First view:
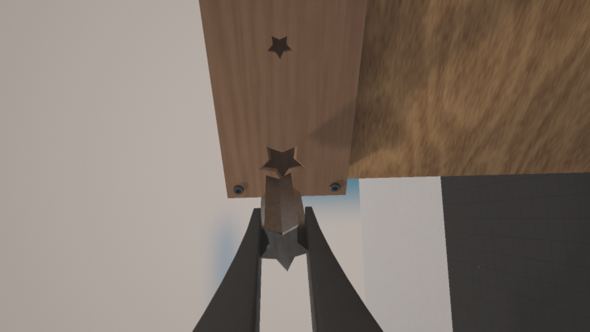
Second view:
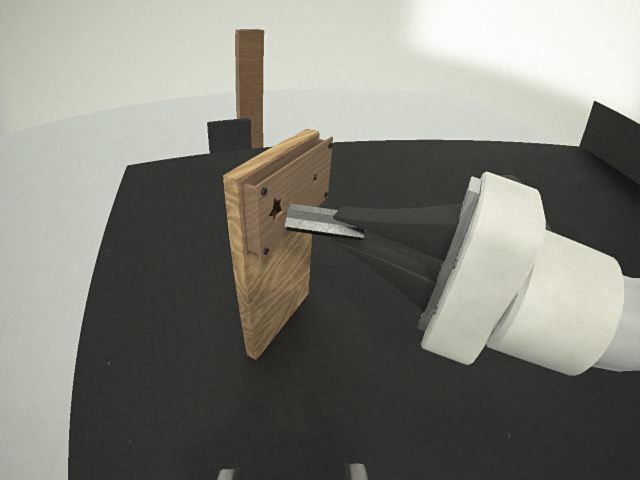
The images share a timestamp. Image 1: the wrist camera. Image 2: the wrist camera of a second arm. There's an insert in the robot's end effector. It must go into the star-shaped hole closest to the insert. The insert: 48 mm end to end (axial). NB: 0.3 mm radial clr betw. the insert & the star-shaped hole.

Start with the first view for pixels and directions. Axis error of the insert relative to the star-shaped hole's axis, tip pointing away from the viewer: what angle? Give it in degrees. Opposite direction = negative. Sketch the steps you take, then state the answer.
Tip at (280, 189)
30 mm back along its center line: (282, 221)
If it were straight, that would be at (281, 244)
The difference has a component of 19.6 px toward the viewer
At about 1.9 px/mm, that's 19.6 / 1.9 = 10.3 mm
Its rear end leans asin(10.3 / 30) = 20° that way, so its tip points away from the viewer
So: 20

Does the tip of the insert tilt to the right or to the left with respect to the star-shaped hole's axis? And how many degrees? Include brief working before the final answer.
Tip at (280, 189)
30 mm back along its center line: (282, 221)
If it were straight, that would be at (281, 244)
The difference has a component of 1.7 px to the right
At about 2.82 px/mm, that's 1.7 / 2.82 = 0.6 mm
Its rear end leans asin(0.6 / 30) = 1° that way, so its tip points to the left
So: 1° left

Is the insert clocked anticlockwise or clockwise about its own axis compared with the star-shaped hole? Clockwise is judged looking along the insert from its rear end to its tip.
Anticlockwise

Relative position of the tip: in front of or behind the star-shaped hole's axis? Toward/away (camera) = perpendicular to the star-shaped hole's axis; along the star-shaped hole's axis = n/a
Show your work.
The first view: tip at (280, 189), star-shaped hole at (282, 162)
The second view: tip at (287, 217), star-shaped hole at (277, 209)
Let g be the gap along the axis, d the offset away from the first view's camera, and s the offset to the right in the first view
s ≈ -1.3 mm
In the first view it looks 11.2 mm out along the axis: 0.62 g + 0.79 d + 0.01 s = 11.2
In the second view it looks 7.1 mm out along the axis: 0.89 g - 0.37 d + 0.28 s = 7.1
Solving: g = 10.8 mm, d = 5.7 mm
So: Behind
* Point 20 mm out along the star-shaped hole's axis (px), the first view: (283, 194)
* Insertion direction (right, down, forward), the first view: [-0.04, -0.62, 0.78]
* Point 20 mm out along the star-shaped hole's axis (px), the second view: (304, 219)
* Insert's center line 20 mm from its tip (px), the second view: (319, 221)
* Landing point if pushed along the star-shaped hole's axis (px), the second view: (272, 211)
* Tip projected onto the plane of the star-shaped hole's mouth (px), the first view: (279, 172)
